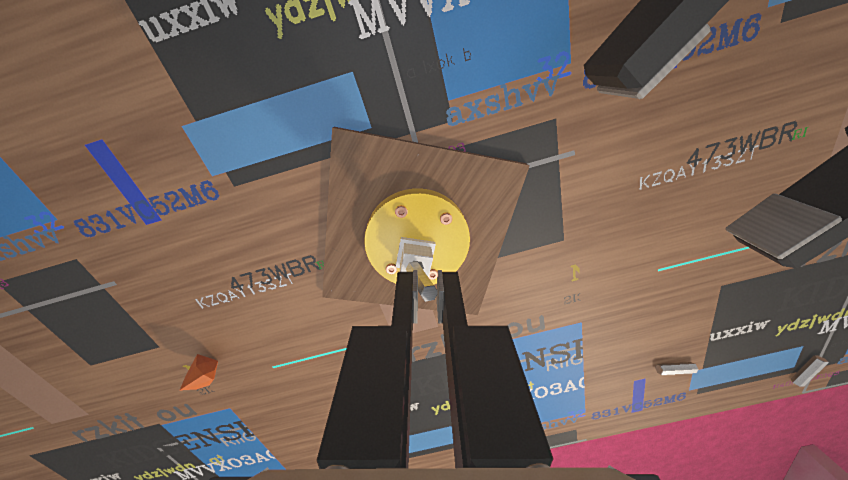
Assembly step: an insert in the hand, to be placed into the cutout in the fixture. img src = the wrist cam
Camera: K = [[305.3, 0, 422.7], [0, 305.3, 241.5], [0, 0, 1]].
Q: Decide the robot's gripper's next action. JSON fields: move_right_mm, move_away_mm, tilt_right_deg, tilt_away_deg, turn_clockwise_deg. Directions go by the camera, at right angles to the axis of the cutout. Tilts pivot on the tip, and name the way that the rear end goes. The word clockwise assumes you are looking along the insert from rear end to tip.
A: {"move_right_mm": 1.5, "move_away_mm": 0.4, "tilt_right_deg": -13, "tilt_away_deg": 9, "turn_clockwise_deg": 11}

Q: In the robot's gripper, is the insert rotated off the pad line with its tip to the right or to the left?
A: Left

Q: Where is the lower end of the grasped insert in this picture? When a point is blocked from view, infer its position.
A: (413, 268)

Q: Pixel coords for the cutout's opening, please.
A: (416, 267)

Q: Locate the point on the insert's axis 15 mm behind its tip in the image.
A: (420, 279)

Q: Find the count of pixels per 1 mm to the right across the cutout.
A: 1.9

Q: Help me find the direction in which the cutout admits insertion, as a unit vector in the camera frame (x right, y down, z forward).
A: [-0.06, -0.45, 0.89]

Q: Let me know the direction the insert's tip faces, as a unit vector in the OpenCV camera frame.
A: [-0.27, -0.29, 0.92]

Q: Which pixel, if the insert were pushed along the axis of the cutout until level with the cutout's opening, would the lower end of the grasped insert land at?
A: (413, 266)
